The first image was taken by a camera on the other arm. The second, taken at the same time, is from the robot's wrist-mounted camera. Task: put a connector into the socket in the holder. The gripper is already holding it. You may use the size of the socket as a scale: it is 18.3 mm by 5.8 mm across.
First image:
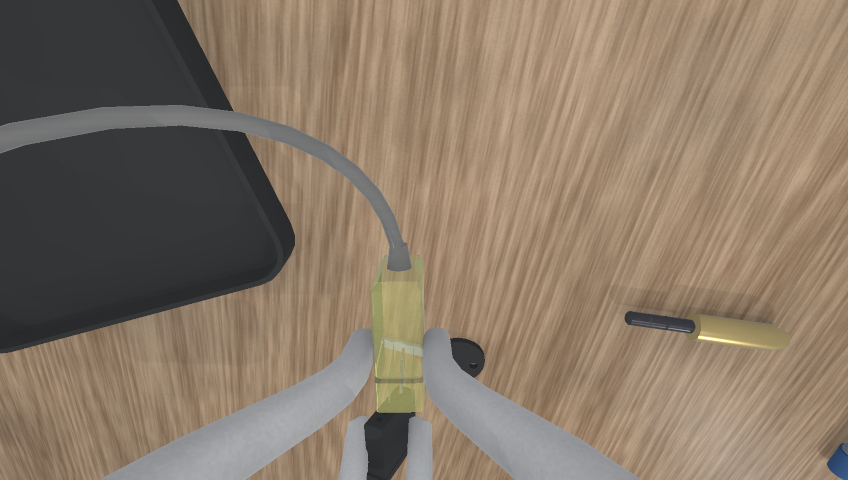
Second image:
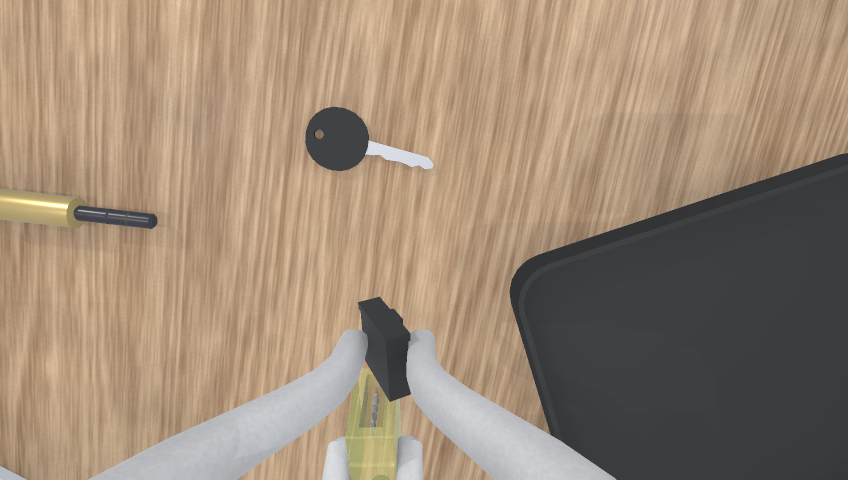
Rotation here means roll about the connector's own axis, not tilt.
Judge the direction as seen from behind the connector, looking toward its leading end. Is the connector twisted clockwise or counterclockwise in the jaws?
Counterclockwise
